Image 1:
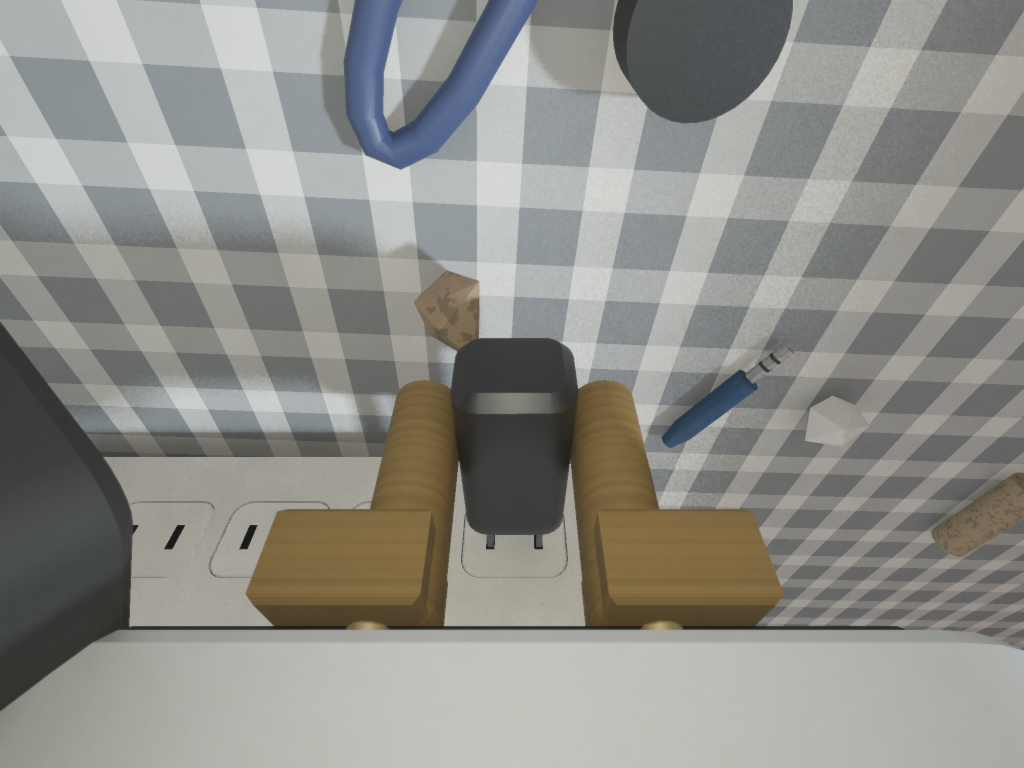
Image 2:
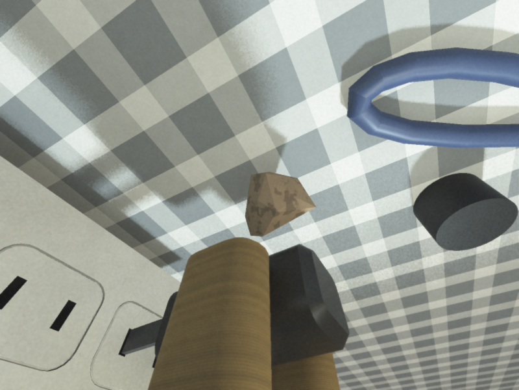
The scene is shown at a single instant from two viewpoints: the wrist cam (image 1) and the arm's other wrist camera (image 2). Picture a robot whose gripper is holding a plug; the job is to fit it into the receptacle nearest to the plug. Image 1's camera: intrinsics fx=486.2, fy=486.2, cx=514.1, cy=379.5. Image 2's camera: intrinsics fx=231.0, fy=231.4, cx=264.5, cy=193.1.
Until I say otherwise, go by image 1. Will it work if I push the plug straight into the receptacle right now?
Yes. It's lined up and straight, so push it straight in.
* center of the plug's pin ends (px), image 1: (514, 536)
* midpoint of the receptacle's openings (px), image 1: (514, 537)
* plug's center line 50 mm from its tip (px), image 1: (514, 409)
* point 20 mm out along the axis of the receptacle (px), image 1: (514, 495)
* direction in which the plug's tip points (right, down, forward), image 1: [0.00, 0.72, 0.69]
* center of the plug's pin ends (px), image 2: (144, 349)
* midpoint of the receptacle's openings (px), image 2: (143, 349)
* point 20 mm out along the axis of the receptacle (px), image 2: (192, 333)
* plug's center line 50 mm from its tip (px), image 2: (285, 304)
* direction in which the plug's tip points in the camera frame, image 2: [-0.87, 0.41, 0.28]
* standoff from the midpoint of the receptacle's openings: 0.2 mm
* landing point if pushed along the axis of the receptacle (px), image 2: (143, 349)
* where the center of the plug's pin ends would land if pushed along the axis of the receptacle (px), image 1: (514, 537)
